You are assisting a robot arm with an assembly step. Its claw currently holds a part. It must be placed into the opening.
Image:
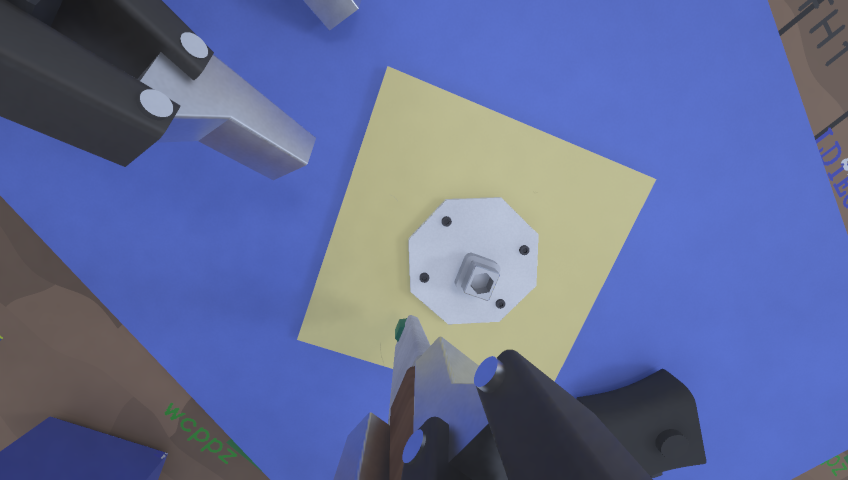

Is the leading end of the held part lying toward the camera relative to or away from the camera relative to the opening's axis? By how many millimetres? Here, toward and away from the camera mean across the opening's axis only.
away, 9.0 mm
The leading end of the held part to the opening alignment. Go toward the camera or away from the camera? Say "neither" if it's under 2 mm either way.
toward
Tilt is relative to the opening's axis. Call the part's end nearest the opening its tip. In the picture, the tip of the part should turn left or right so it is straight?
right
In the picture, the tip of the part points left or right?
left
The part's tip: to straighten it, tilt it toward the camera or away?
Toward, by 5°.
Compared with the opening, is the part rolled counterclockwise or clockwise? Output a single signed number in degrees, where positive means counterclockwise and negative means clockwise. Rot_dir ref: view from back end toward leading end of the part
-3
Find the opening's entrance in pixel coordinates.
(482, 283)
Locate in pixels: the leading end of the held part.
(406, 327)
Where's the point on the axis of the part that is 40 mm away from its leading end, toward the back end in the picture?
(411, 380)
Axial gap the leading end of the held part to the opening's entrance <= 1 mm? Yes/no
yes
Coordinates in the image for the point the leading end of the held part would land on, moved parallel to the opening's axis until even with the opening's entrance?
(406, 326)
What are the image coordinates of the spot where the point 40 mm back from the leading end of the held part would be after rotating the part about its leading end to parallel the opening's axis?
(406, 394)
